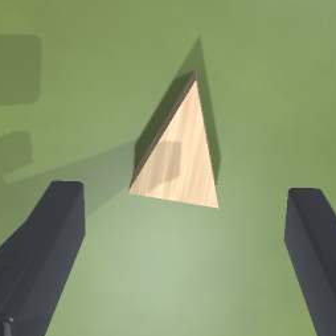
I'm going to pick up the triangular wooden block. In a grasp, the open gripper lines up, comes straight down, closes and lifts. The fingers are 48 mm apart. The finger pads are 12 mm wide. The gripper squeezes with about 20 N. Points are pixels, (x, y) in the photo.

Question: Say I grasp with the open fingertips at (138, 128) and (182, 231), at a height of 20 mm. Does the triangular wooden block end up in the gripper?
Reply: No
